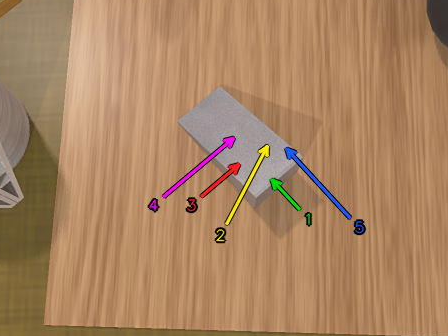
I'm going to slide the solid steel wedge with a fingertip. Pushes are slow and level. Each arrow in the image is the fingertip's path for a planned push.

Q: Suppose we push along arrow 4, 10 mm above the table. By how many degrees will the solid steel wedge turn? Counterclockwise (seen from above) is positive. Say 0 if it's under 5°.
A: -27
